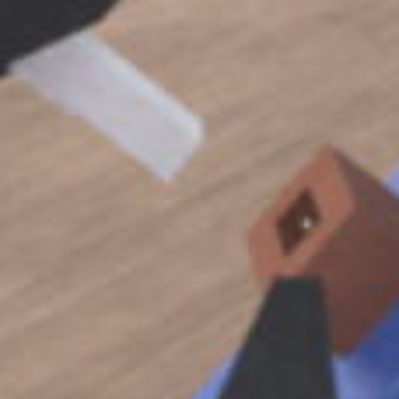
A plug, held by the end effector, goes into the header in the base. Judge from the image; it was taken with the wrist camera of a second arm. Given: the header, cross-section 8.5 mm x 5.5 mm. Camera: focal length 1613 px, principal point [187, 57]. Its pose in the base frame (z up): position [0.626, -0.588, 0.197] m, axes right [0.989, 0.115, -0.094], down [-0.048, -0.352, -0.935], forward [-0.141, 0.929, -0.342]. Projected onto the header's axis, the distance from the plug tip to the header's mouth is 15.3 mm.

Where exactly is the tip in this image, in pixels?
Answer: [186, 152]
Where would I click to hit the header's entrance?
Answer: [297, 221]
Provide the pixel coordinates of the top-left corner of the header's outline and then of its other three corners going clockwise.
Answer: [308, 183], [321, 219], [285, 259], [274, 222]
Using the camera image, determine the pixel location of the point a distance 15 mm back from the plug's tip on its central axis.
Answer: [63, 56]
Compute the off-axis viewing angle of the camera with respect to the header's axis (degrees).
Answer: 67.7°
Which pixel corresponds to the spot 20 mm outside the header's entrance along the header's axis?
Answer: [143, 110]
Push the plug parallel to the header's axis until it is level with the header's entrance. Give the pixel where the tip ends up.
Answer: [307, 239]
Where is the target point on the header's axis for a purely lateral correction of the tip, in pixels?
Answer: [180, 136]
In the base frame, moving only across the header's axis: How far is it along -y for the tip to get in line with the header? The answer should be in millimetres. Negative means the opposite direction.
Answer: -4.7
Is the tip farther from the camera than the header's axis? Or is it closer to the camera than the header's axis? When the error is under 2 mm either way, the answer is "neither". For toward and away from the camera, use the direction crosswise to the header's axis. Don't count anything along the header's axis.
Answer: closer
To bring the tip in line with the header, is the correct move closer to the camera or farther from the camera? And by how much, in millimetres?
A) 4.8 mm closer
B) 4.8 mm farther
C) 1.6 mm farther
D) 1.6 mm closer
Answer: B
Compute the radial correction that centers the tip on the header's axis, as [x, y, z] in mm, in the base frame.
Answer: [-1.2, 4.7, -0.3]
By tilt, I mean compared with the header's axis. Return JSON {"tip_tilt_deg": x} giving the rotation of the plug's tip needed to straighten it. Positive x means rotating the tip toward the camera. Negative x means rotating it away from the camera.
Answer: {"tip_tilt_deg": -8.0}
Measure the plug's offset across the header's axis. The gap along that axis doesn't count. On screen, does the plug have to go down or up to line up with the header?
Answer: Up
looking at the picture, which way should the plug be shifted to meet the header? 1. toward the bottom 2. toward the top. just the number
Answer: 2
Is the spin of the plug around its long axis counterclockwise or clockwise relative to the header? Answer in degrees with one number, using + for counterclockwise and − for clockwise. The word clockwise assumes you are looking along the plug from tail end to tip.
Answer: 2.9
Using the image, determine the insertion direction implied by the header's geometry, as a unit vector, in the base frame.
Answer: [0.70, 0.14, -0.70]
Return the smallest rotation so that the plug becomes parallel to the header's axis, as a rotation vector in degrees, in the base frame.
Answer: [6, 1, 6]
